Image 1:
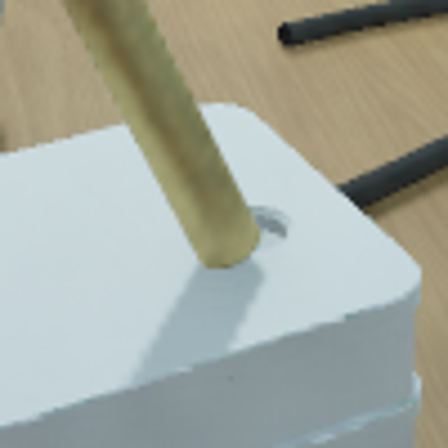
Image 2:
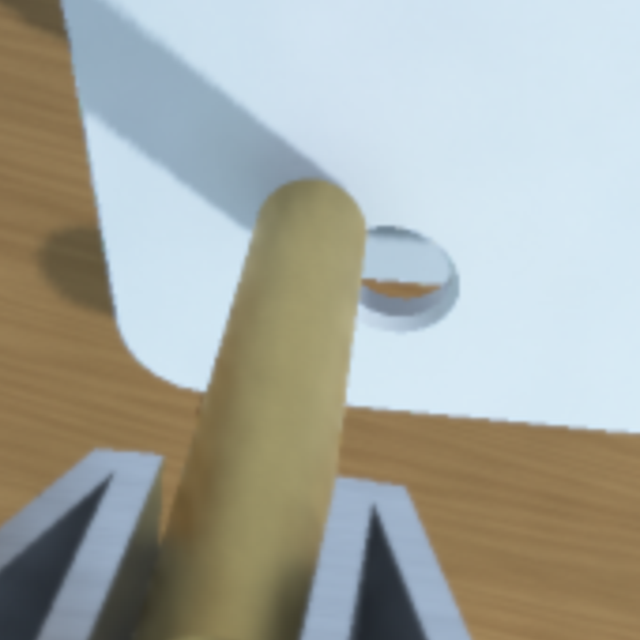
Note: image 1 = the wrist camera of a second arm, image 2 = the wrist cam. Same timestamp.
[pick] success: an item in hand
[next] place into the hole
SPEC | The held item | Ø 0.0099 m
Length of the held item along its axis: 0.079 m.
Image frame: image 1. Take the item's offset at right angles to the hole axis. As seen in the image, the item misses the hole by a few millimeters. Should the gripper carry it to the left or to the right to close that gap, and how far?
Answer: To the right, 3 mm
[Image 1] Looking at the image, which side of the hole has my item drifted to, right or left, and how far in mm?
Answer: Left, 3 mm
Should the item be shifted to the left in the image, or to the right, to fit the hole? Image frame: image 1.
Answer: It should be shifted to the right.
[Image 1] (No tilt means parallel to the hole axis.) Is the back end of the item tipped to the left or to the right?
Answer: left
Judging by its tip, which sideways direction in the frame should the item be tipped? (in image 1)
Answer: Left
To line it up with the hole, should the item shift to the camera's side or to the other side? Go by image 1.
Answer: the other side
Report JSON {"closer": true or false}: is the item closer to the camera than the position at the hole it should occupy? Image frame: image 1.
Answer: {"closer": true}
